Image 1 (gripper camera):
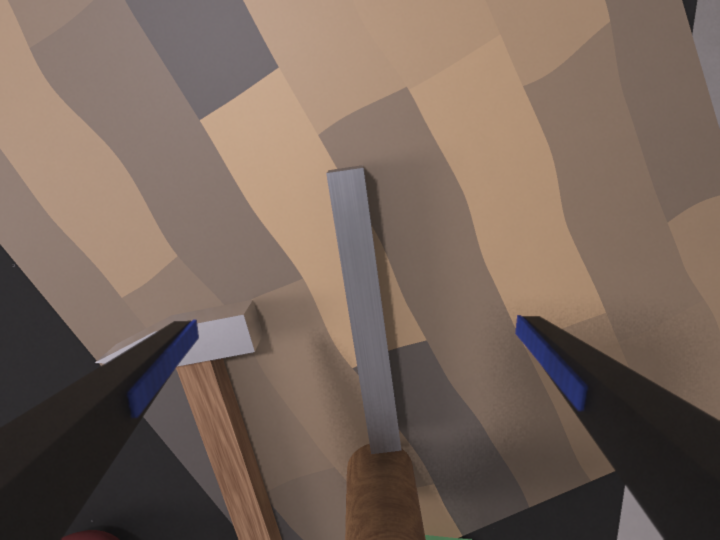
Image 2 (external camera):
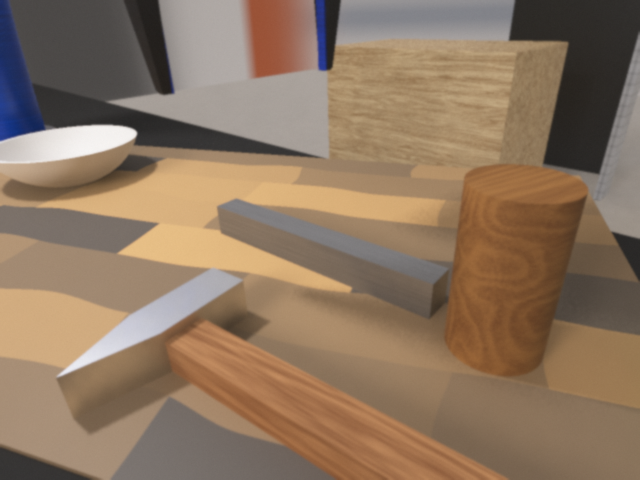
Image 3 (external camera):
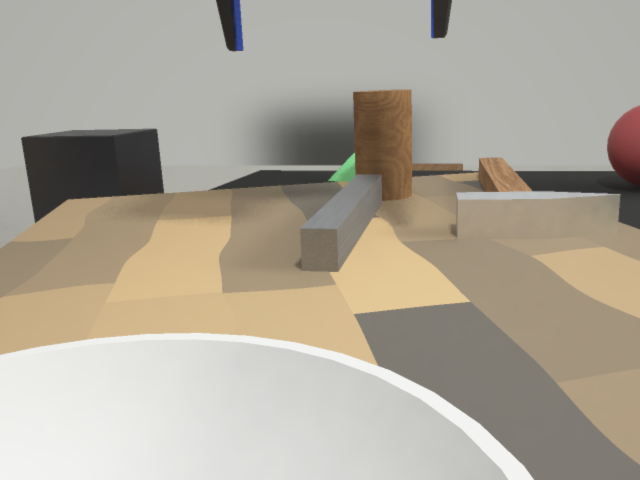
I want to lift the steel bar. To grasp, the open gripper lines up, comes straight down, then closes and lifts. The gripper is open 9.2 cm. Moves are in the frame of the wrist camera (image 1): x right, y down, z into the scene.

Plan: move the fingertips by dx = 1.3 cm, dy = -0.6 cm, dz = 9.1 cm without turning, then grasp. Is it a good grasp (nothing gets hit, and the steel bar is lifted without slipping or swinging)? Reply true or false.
true
